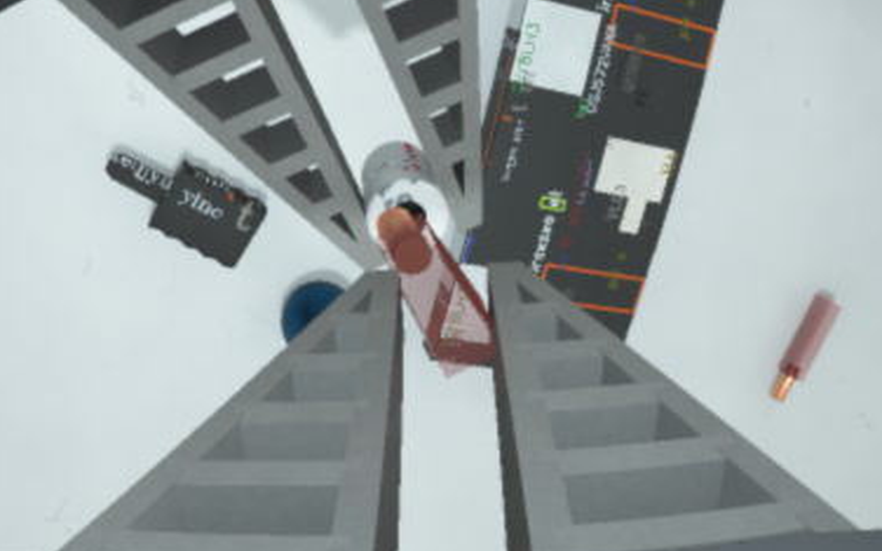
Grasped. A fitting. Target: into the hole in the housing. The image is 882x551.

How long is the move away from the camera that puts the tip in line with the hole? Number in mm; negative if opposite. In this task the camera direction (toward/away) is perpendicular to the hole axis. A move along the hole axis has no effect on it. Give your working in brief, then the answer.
Tip at (393, 223), hole at (408, 219)
Gap along the axis ≈ 10.9 mm
Pushed straight in, it lands at (388, 199)
Its miss has a component of 23.4 px towards the camera
Scale that way ≈ 6.22 px/mm
Offset = 23.4 / 6.22 = 3.8 mm
Final answer: 3.8
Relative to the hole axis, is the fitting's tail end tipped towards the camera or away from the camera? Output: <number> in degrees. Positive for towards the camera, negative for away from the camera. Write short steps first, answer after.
Tip at (393, 223)
30 mm back along its center line: (449, 316)
If it were straight, that would be at (412, 315)
The difference has a component of 10.7 px away from the camera
At about 8.09 px/mm, that's 10.7 / 8.09 = 1.3 mm
Its tail end leans asin(1.3 / 30) = 2° that way, so its tip points towards the camera
Final answer: -2
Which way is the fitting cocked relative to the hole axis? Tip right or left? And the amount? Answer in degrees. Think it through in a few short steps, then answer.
Tip at (393, 223)
30 mm back along its center line: (449, 316)
If it were straight, that would be at (412, 315)
The difference has a component of 36.2 px right
At about 9.07 px/mm, that's 36.2 / 9.07 = 4.0 mm
Its tail end leans asin(4.0 / 30) = 8° that way, so its tip points left
Final answer: 8° left
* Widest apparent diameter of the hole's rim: 35 px
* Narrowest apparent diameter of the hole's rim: 33 px
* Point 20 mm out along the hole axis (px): (420, 268)
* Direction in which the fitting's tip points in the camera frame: [-0.09, -0.24, 0.97]
